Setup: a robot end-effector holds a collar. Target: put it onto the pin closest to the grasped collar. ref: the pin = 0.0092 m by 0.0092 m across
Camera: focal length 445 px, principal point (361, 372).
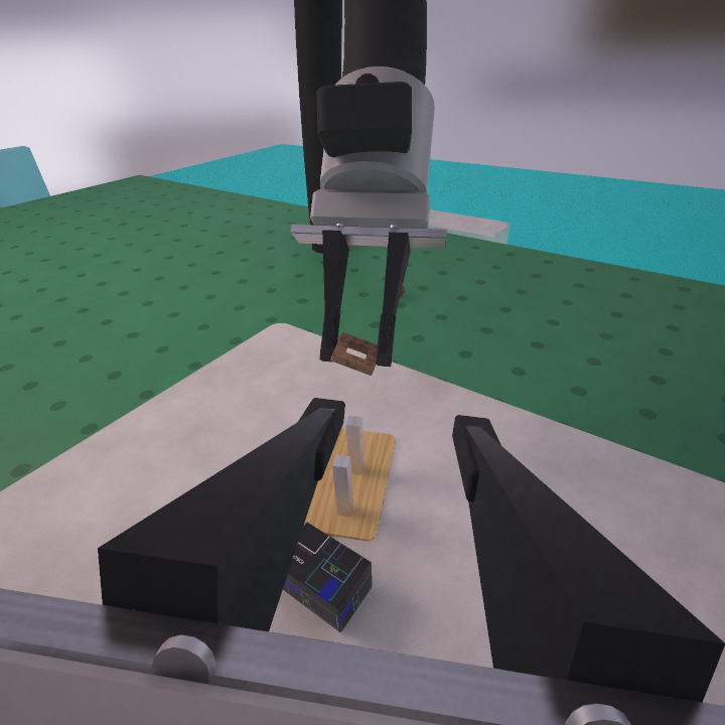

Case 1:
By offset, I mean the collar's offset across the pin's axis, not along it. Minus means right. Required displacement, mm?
3.0 mm

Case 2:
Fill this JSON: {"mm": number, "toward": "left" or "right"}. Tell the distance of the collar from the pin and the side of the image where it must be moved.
{"mm": 3.0, "toward": "left"}

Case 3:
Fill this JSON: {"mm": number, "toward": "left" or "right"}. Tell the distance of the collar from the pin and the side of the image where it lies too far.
{"mm": 3.0, "toward": "right"}

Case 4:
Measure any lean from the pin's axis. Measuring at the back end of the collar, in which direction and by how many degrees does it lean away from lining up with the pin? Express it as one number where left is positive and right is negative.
-19°

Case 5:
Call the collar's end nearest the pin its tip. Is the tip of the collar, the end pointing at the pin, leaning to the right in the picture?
No

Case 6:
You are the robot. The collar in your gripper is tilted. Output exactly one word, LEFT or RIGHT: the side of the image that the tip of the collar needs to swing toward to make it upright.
RIGHT

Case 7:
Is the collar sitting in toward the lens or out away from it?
out

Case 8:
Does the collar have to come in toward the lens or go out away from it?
in

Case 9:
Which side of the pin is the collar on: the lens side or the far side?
the far side

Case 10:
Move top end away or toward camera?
away
